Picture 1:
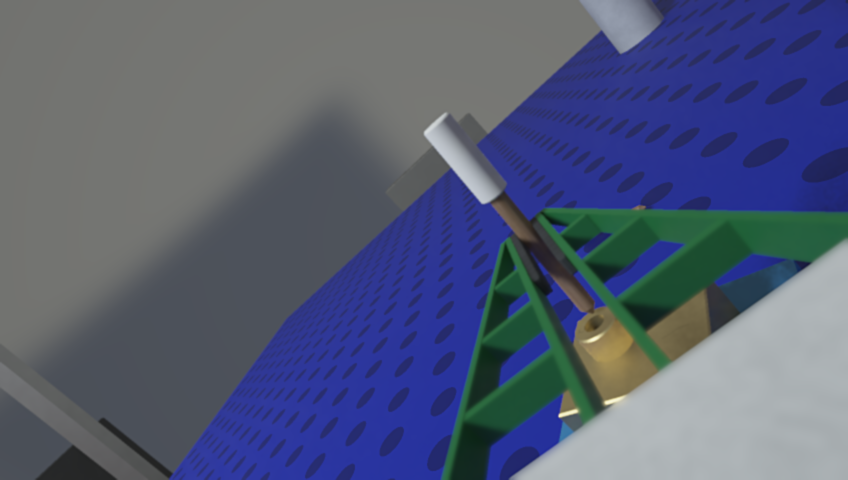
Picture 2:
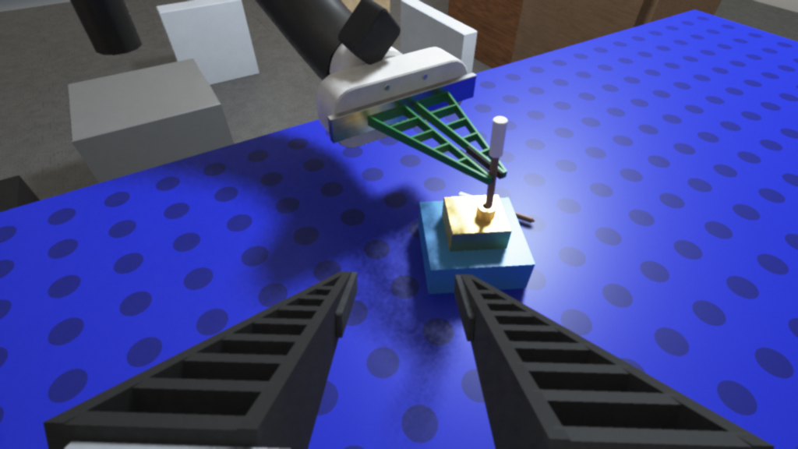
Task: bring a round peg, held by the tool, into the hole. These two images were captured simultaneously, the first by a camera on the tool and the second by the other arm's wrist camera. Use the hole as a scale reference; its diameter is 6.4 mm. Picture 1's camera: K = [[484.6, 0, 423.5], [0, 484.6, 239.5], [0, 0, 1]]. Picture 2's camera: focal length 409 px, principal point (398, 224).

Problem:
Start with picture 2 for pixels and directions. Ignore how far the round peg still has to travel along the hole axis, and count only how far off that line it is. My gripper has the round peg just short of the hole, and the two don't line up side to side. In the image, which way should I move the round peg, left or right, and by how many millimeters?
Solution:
Left, 1.2 mm

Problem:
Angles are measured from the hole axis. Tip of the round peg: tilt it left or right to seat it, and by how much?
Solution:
Left by 3.5°

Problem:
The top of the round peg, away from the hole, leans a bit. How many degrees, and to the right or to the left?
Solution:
3.5° to the left

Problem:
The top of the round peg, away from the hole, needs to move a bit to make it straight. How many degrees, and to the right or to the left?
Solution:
3.5° to the right

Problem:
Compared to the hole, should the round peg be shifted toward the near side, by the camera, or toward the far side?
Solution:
Toward the far side, 3.2 mm.

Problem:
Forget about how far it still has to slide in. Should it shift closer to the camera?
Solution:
No

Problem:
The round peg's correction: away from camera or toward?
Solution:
Away from the camera.
